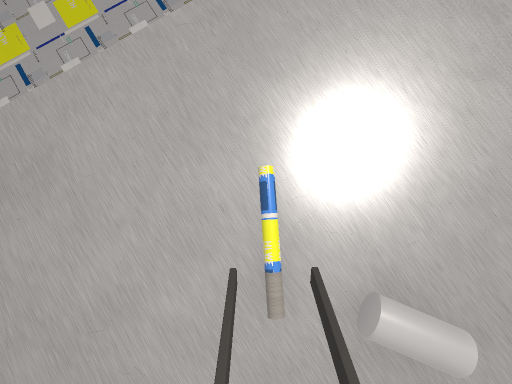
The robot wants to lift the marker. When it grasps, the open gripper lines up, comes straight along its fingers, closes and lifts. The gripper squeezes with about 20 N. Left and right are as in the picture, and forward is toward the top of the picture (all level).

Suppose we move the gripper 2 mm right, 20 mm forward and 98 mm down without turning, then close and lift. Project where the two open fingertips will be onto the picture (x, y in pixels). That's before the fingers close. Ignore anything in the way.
[247, 237] and [291, 237]

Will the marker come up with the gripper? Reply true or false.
true
